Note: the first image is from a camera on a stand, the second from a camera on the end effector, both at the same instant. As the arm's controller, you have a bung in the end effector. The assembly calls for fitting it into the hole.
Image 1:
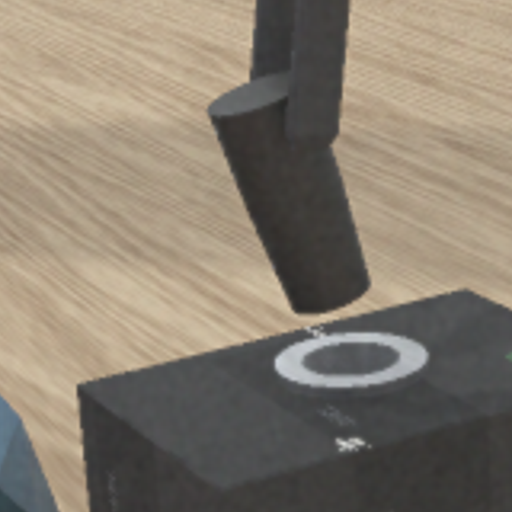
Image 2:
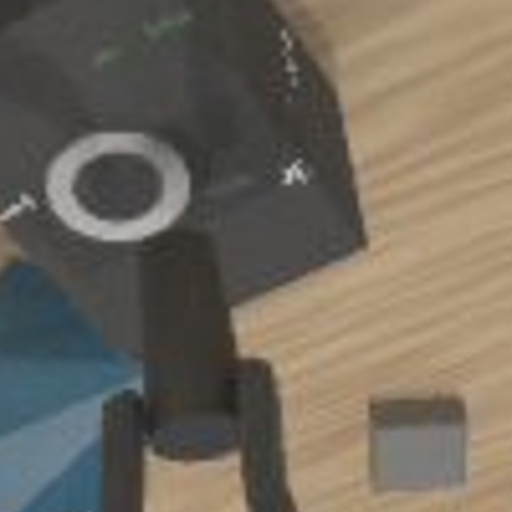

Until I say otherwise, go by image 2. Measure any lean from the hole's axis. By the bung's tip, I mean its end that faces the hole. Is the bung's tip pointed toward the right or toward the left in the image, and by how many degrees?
Toward the left, 4°
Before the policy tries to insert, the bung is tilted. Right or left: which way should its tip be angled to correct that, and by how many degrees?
Right, 4 degrees
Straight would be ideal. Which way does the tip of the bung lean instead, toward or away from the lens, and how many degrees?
Toward the lens, 15°
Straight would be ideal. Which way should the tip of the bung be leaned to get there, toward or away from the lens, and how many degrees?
Away from the lens, 15°
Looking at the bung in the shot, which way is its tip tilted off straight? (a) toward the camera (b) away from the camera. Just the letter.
a
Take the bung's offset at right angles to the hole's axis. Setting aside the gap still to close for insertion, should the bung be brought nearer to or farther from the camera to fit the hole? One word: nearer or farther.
nearer
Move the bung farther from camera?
No
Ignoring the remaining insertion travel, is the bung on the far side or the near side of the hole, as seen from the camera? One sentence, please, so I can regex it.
It is on the far side.
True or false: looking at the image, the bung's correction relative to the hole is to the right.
False
